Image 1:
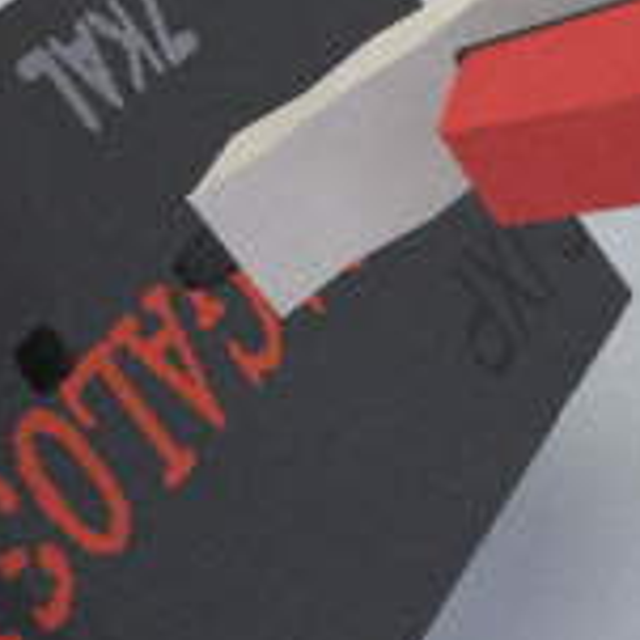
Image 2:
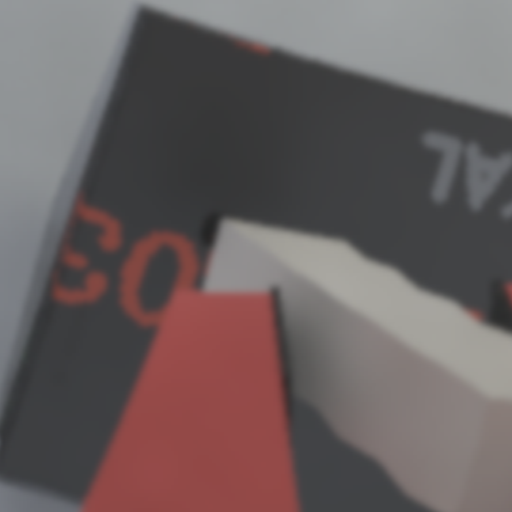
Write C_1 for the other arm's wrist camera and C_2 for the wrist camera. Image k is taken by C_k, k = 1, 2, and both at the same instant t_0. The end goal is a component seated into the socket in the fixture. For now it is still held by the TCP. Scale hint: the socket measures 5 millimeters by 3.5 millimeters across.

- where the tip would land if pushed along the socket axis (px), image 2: x=236, y=239
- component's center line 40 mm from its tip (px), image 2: x=446, y=397
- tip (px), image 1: x=185, y=273
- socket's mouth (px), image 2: x=226, y=233
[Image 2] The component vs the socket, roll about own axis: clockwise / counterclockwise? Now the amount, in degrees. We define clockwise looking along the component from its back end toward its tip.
counterclockwise, 2.9°
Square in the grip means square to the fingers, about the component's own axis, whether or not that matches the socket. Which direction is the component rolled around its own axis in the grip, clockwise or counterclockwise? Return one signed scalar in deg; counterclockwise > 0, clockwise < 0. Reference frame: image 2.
-14.9
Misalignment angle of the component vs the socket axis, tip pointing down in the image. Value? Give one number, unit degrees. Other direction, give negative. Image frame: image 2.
-2.9
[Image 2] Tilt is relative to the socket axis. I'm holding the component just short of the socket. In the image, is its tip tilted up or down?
Up
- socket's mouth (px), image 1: x=45, y=360
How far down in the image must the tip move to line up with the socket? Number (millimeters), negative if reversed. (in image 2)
-0.6
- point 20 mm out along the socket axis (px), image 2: x=255, y=275
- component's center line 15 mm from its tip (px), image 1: x=383, y=137
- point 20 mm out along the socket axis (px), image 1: x=279, y=210
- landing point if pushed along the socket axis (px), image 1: x=55, y=355
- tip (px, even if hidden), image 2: x=252, y=261
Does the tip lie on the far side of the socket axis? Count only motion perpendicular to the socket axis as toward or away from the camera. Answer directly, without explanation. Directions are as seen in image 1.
yes
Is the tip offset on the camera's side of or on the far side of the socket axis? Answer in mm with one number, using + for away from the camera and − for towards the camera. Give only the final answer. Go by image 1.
1.1
